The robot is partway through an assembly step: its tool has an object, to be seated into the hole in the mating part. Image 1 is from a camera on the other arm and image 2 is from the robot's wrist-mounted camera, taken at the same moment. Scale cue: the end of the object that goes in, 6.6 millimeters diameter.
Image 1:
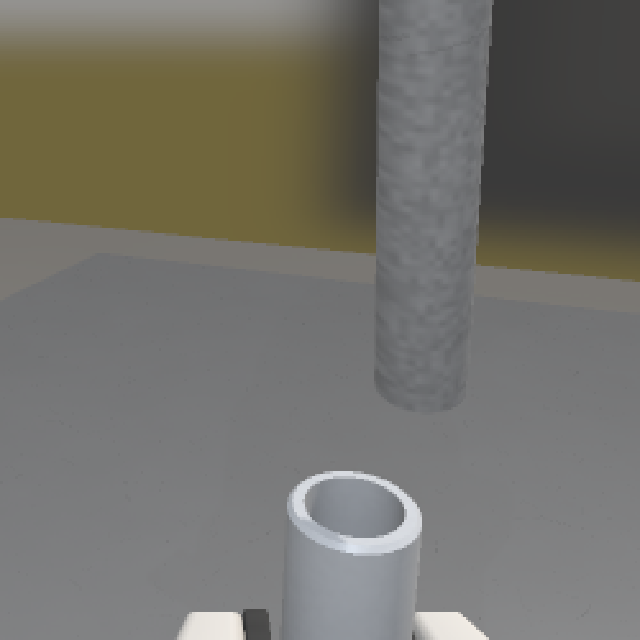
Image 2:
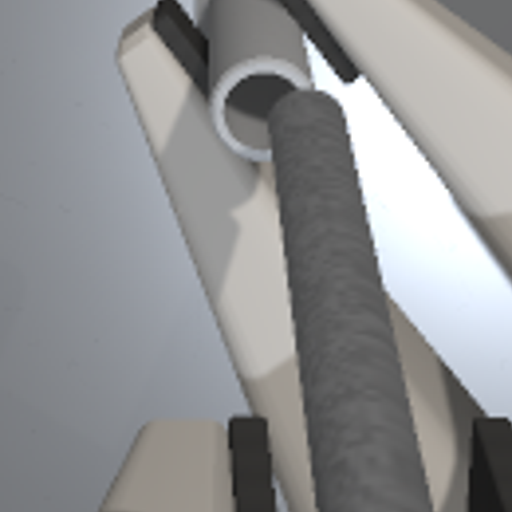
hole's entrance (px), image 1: (354, 506)
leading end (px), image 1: (420, 384)
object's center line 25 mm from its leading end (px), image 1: (433, 51)
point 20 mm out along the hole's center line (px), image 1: (371, 254)
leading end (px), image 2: (307, 122)
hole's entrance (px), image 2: (264, 111)
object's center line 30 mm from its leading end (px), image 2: (354, 392)
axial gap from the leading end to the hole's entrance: 9.8 mm
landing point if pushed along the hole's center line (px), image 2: (298, 79)
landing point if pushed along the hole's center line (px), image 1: (409, 502)
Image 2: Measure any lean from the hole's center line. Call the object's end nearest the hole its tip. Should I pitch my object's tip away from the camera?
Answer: Yes.
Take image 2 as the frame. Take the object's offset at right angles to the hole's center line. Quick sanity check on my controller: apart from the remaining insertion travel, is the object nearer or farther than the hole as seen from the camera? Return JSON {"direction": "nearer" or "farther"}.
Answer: {"direction": "nearer"}
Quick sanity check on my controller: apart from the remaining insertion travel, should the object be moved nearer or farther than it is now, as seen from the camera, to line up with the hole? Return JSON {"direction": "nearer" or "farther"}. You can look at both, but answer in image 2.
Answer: {"direction": "farther"}
